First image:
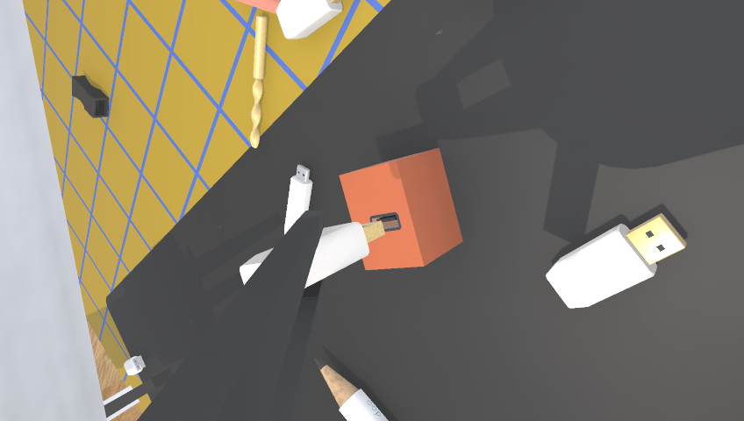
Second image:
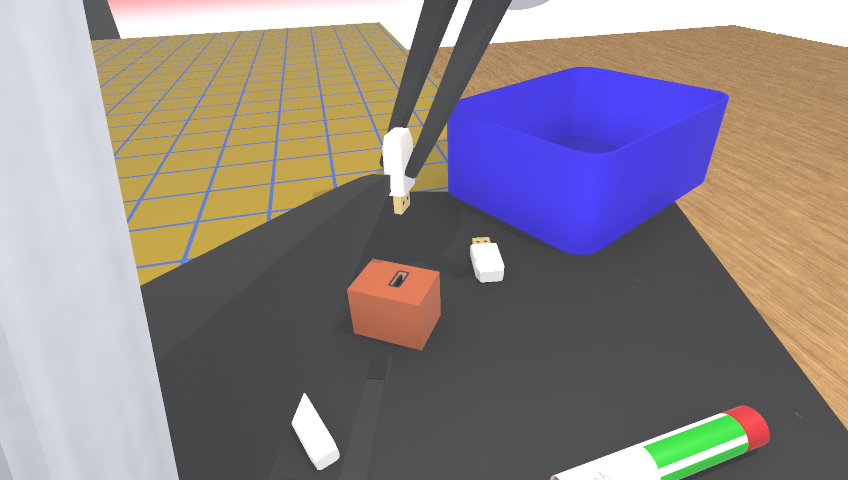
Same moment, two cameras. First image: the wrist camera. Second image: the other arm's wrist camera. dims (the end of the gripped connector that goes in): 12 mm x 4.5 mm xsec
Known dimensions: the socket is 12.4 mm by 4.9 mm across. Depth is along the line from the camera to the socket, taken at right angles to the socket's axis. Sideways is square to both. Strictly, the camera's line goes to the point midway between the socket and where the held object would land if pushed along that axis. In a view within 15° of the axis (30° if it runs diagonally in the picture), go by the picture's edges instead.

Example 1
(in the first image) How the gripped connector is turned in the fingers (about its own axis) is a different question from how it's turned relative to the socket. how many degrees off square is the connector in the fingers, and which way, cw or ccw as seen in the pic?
23° ccw

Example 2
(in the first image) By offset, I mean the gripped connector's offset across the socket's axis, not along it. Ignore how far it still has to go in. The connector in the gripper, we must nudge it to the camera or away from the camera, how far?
Away from the camera, 20.4 mm.

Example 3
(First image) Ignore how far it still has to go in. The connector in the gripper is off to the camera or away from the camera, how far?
To the camera, 20.4 mm.

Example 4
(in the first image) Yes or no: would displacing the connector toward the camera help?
No
